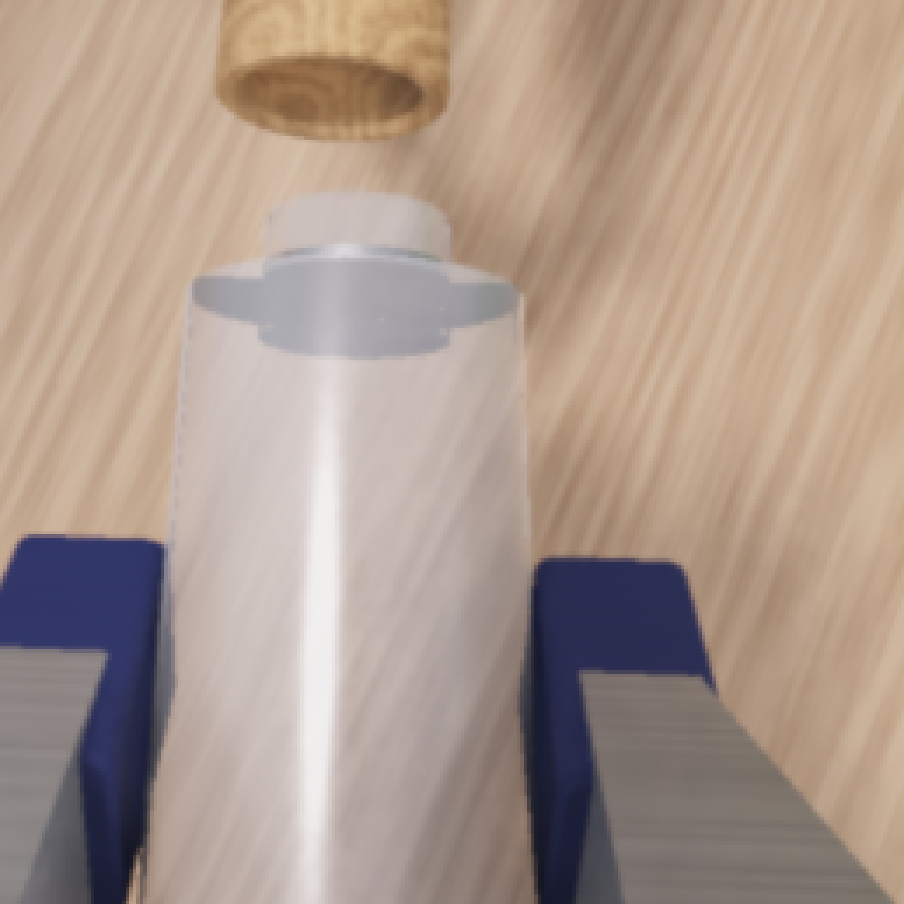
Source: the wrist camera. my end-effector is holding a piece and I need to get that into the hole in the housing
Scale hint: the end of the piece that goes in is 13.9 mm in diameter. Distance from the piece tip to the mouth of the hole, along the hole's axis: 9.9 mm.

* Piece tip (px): (357, 218)
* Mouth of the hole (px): (331, 101)
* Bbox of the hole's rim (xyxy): [241, 63, 421, 134]
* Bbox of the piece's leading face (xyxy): [270, 190, 445, 243]
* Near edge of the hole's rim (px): (332, 63)
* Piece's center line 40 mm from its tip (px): (340, 832)
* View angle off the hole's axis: 67.2°
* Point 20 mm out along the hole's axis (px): (315, 354)
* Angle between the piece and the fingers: 43.7°
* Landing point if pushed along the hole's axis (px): (364, 97)

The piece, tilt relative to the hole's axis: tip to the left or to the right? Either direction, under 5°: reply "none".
none

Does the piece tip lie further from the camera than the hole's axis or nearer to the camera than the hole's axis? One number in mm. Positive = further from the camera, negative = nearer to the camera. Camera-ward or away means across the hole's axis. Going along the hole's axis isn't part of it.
-1.1

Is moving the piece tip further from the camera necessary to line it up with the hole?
Yes
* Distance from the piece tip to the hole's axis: 2.8 mm
